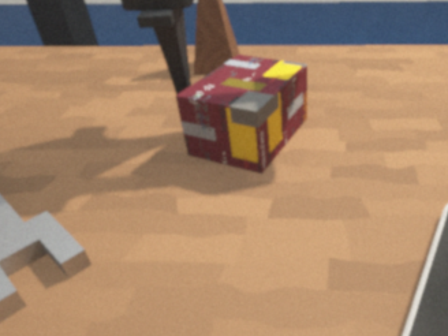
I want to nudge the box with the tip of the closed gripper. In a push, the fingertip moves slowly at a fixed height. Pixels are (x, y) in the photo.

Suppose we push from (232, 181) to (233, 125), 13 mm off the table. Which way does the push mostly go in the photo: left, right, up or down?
up

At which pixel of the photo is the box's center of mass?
(249, 108)

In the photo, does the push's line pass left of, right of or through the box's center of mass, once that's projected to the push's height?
Left of it

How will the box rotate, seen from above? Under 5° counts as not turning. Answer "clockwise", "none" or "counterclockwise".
clockwise
